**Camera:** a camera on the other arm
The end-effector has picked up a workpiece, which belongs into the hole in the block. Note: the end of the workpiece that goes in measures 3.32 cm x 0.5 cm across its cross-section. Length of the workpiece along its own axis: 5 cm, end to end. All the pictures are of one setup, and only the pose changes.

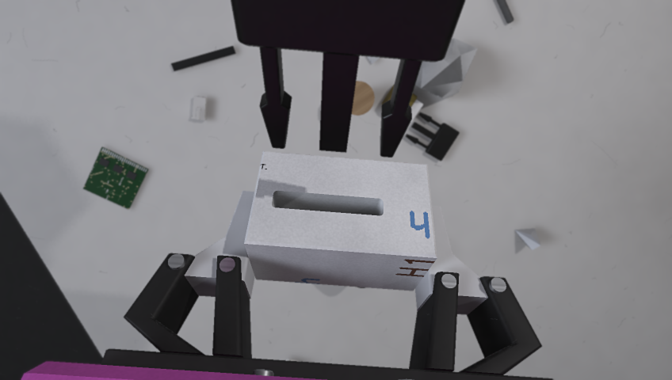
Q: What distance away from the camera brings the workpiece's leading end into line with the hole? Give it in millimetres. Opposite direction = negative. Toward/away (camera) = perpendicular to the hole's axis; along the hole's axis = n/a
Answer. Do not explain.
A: 0.0
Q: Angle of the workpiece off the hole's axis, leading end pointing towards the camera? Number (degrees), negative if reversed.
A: 0.0
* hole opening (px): (328, 203)
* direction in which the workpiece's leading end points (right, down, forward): [-0.06, 0.55, 0.83]
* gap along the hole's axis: 27.7 mm

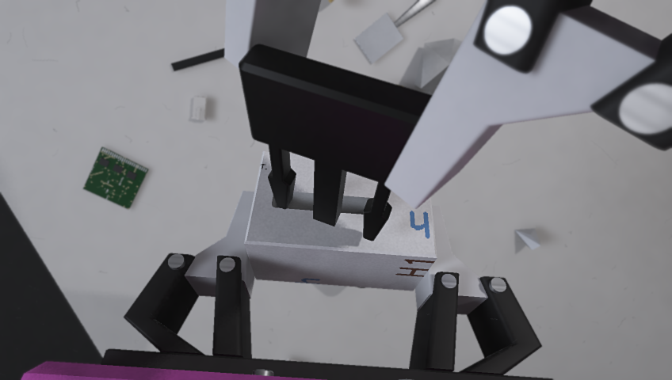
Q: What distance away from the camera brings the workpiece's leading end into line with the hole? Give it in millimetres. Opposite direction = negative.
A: 7.6
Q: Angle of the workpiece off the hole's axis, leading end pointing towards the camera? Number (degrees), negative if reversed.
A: 0.0
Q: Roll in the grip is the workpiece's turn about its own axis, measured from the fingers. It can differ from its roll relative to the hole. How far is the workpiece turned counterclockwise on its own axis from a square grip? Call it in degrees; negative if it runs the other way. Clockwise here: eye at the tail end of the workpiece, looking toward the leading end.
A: 22.9
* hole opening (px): (328, 203)
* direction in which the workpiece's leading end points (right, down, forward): [-0.06, 0.55, 0.83]
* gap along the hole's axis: 5.0 mm

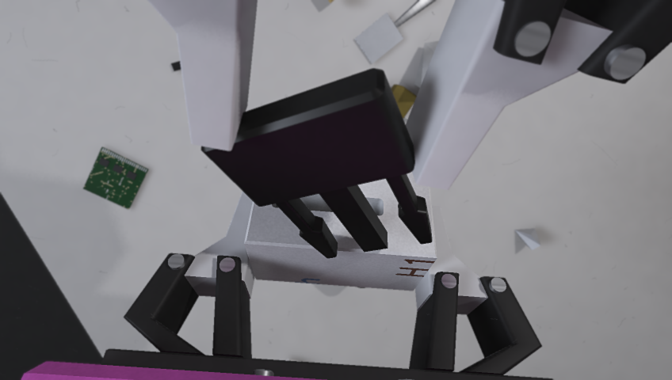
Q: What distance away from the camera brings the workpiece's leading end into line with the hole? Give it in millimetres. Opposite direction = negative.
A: 13.8
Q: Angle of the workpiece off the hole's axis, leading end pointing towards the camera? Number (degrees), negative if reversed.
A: 0.3
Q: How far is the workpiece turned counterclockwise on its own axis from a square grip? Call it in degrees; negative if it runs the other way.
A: -2.3
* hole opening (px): (328, 203)
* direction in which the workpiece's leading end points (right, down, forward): [0.41, 0.58, 0.70]
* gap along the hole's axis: 7.3 mm

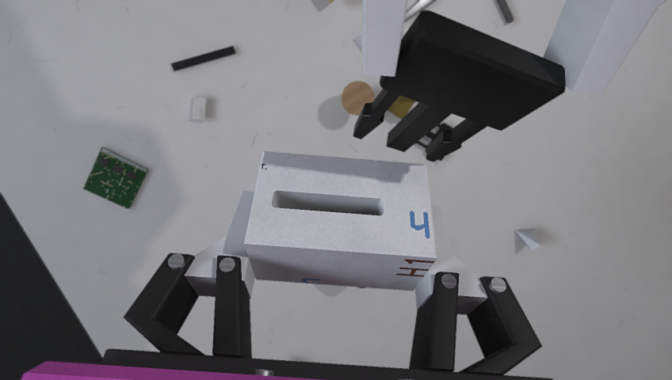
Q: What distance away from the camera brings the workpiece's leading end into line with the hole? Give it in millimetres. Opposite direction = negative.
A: -25.4
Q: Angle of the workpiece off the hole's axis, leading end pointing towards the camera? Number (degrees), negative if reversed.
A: -12.6
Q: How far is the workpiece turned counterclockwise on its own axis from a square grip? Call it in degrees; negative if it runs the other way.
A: -6.5
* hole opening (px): (328, 203)
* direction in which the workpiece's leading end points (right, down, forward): [-0.30, 0.28, 0.91]
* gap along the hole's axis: 4.7 mm

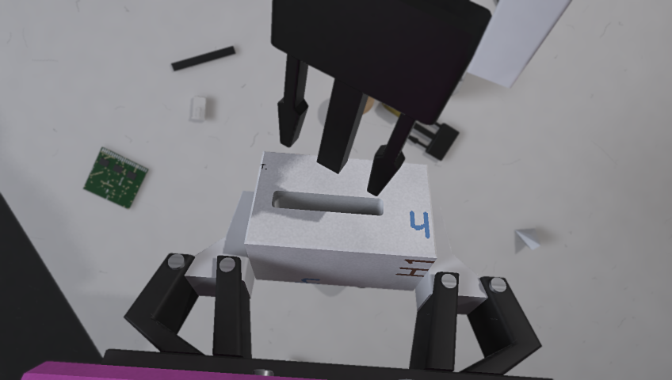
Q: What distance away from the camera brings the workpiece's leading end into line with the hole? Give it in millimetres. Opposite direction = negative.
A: -0.2
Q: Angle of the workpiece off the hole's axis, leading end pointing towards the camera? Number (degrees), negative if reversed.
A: 0.8
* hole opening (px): (328, 203)
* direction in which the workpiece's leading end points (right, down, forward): [-0.17, 0.55, 0.82]
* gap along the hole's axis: 20.0 mm
